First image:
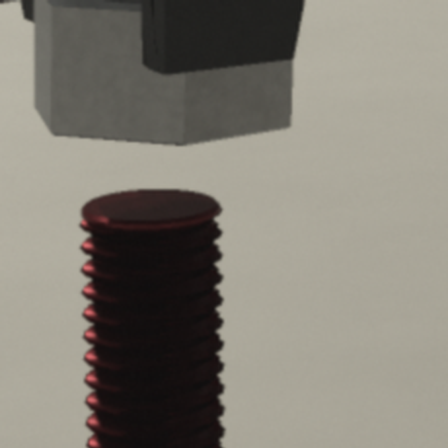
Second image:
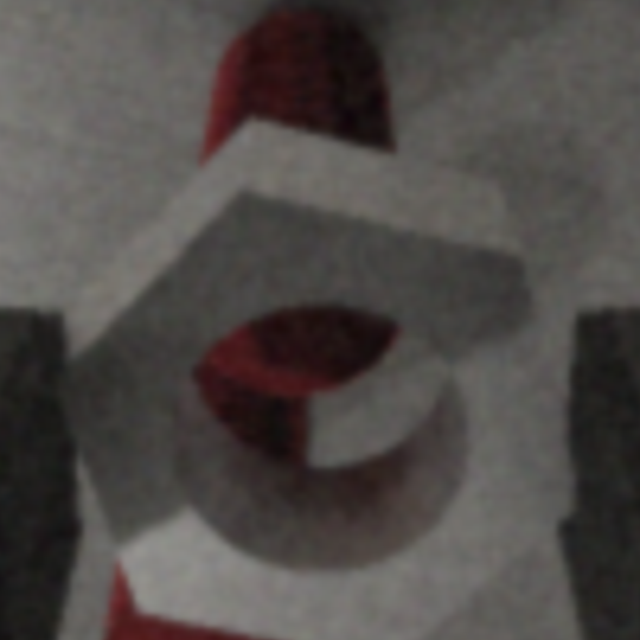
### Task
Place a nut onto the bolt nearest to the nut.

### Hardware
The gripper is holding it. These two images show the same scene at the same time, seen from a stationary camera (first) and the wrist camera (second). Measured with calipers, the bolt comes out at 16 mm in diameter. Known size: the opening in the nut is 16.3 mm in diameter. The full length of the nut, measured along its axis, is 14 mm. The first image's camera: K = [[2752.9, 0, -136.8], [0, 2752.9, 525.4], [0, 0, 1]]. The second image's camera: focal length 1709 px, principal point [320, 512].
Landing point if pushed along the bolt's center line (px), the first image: [161, 206]
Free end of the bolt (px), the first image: [150, 204]
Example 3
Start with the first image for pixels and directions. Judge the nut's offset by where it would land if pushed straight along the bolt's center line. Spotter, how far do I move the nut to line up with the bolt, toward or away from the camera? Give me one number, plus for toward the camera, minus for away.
-1.2 mm
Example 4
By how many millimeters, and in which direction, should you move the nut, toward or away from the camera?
1.2 mm away from the camera
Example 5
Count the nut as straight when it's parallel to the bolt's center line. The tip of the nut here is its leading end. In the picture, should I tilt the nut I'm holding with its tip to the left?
No
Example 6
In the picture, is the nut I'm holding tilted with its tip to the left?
Yes
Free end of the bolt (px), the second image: [295, 295]
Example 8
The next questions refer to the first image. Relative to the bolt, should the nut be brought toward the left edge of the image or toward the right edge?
It should be brought toward the left edge.
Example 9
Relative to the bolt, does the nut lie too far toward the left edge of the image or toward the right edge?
It lies too far toward the right edge.
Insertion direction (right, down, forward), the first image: [0.06, 0.94, 0.34]
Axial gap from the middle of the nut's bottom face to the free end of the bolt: 9.7 mm
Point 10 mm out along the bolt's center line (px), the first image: [148, 114]
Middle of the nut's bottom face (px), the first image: [159, 118]
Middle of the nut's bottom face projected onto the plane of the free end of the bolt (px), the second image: [319, 286]
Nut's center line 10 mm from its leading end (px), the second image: [320, 416]
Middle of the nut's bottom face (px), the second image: [319, 348]
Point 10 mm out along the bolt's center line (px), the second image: [293, 359]
